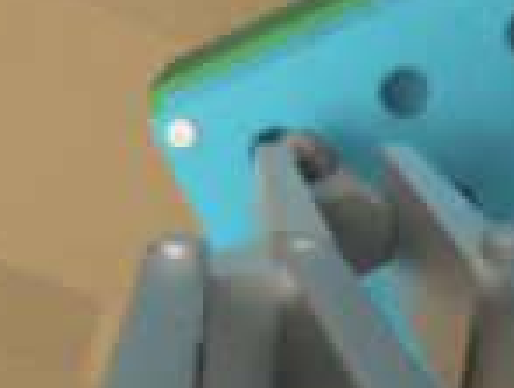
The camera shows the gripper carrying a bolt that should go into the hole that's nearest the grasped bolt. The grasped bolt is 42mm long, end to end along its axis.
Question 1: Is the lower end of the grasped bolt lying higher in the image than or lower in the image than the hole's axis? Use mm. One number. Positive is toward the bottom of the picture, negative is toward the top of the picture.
-4.3
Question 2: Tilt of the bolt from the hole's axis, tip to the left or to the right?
Left
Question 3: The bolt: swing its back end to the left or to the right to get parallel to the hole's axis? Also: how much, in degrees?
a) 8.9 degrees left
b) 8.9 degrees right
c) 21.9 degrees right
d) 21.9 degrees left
a
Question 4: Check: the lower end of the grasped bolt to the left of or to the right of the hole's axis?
Right
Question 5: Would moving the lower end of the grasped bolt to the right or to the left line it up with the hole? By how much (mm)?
4.5 mm left
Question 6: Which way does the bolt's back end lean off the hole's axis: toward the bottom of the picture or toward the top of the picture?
Down
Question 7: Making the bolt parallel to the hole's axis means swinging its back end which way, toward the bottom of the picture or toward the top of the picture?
Up
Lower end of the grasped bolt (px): (301, 152)
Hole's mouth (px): (276, 152)
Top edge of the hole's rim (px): (277, 128)
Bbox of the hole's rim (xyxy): [252, 128, 301, 177]
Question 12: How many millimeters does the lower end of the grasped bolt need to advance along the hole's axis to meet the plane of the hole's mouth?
Unclear from nearly end-on: about 4 to 26 mm. A look from the side would settle it.
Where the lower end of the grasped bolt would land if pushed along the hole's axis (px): (299, 133)
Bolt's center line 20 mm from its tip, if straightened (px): (303, 178)
